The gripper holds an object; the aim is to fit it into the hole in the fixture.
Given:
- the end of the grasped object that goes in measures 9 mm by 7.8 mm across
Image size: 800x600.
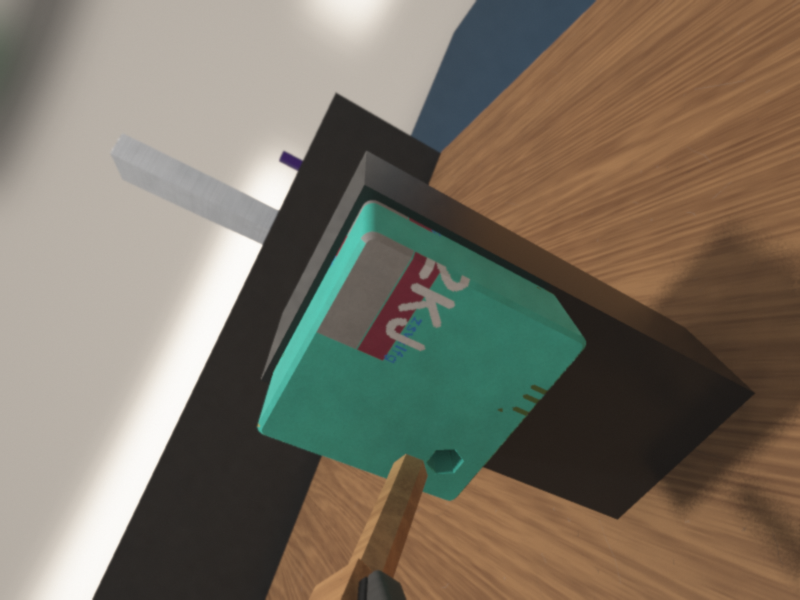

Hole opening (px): (445, 461)
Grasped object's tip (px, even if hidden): (411, 467)
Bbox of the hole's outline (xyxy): [428, 450, 462, 473]
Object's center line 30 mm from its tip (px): (373, 563)
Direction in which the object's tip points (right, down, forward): [0.27, -0.31, 0.91]
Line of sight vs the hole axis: 47°
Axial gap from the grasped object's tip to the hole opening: 8.5 mm
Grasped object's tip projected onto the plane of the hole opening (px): (409, 443)
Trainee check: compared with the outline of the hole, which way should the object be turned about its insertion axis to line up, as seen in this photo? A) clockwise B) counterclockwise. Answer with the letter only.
B
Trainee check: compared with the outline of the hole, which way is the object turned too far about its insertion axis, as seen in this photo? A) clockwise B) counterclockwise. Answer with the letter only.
A
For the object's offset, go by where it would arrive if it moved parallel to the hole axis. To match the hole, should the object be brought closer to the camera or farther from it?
Farther
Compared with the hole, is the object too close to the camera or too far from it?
Too close
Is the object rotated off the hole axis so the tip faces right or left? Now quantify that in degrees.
Right, 17°
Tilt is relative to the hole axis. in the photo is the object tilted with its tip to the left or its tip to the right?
right
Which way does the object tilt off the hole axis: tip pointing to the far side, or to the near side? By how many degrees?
Far side, 12°
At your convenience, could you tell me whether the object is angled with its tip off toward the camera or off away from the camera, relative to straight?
Away
